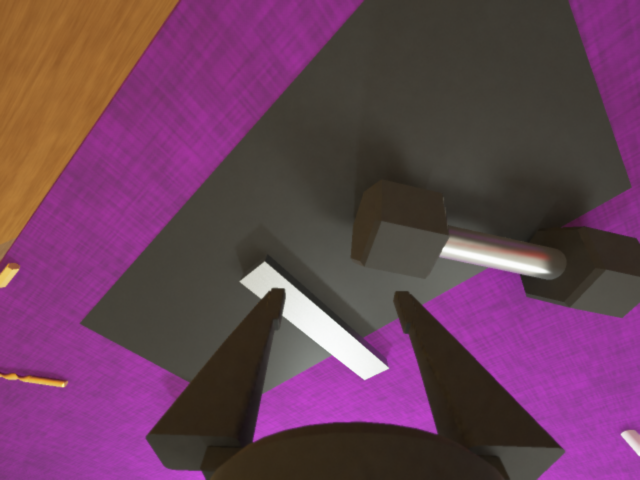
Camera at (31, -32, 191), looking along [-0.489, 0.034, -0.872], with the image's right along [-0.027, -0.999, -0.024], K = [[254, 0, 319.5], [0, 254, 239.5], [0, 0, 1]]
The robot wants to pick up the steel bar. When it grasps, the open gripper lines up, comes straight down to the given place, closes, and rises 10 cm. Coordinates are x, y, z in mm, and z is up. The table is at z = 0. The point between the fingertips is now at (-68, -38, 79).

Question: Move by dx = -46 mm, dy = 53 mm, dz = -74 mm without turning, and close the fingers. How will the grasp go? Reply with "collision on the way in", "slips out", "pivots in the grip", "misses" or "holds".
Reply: collision on the way in

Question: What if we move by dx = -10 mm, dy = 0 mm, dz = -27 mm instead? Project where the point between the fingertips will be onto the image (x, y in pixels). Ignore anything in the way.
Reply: (337, 279)

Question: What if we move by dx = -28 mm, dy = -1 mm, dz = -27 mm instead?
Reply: (338, 298)

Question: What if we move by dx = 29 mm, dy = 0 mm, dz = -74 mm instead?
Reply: (335, 201)

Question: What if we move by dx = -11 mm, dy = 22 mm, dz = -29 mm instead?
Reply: (305, 279)
